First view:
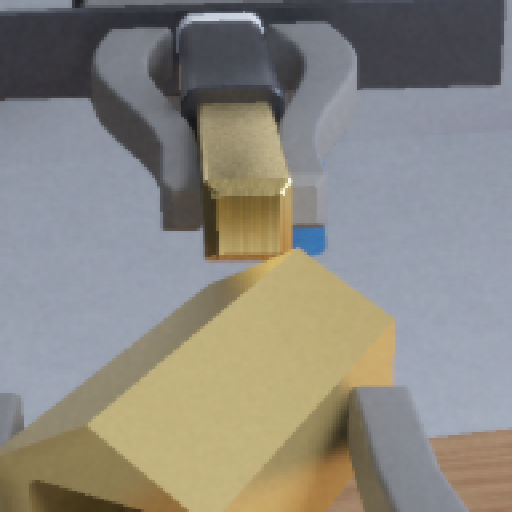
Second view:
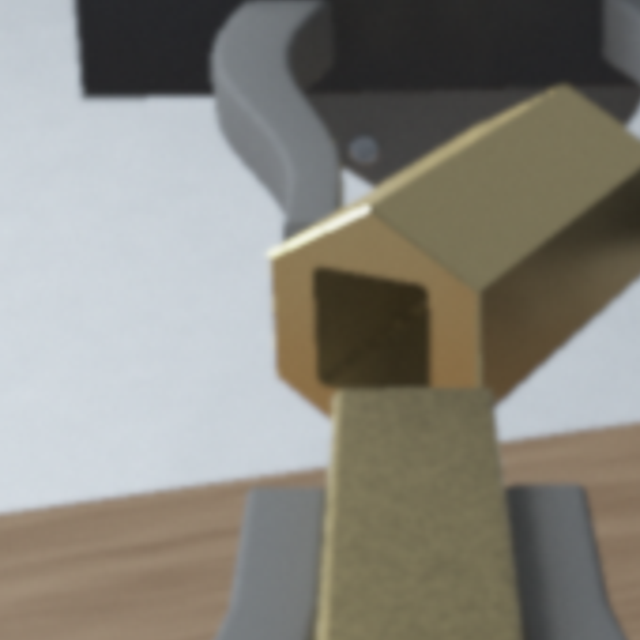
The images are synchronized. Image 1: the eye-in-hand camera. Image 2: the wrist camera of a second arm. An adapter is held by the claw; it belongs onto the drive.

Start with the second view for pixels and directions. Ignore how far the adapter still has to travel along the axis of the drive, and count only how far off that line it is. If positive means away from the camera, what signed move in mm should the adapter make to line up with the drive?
-4 mm
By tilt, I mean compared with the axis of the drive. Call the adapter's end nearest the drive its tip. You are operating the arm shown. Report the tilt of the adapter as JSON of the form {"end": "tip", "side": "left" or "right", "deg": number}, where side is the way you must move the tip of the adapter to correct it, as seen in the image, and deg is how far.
{"end": "tip", "side": "right", "deg": 28}
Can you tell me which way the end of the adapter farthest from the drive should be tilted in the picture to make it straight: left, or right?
Left
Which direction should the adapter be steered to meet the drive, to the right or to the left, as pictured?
It should be steered to the right.
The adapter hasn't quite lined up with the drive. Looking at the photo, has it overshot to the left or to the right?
It has overshot to the left.
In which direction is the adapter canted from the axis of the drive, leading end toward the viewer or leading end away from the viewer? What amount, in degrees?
Away, 1°
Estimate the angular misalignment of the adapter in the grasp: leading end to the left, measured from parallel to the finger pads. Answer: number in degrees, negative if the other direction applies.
28
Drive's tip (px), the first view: (248, 225)
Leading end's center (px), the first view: (298, 352)
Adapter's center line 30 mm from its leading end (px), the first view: (181, 470)
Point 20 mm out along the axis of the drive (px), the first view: (257, 280)
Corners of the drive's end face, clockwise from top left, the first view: (211, 191), (285, 189), (285, 258), (212, 260)
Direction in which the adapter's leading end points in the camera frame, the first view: [0.51, -0.29, 0.81]
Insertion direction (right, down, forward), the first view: [0.04, -0.32, 0.95]
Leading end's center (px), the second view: (371, 336)
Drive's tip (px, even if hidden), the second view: (414, 449)
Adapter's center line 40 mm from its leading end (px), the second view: (539, 212)
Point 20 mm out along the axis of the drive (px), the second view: (412, 350)
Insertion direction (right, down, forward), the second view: [-0.06, 0.32, -0.95]
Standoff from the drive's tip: 33 mm
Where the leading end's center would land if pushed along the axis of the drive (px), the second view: (366, 494)
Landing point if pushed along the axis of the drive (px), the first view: (276, 250)
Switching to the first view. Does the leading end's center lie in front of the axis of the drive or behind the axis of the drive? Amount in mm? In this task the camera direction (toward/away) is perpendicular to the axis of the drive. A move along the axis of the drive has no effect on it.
Behind, 5 mm
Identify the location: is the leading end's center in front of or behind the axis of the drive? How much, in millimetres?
Behind, 5 mm
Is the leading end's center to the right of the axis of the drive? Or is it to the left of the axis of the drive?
Right
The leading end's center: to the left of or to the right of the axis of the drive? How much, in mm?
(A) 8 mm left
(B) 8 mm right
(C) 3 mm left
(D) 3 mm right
D
